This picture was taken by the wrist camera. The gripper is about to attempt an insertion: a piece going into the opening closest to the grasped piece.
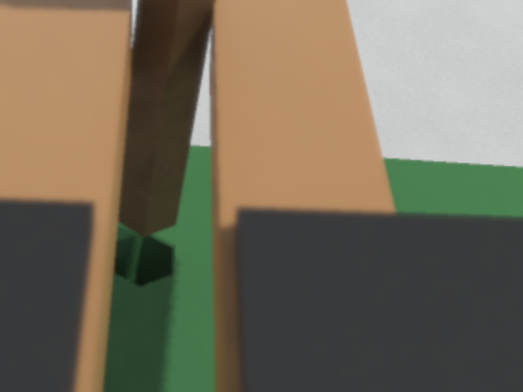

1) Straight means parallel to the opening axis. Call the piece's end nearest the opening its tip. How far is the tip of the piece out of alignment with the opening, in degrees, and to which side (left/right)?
2.4 degrees, left

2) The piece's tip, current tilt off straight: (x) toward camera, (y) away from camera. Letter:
y

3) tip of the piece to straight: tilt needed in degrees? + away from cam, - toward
-8.3°

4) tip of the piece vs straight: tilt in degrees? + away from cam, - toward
+8.3°
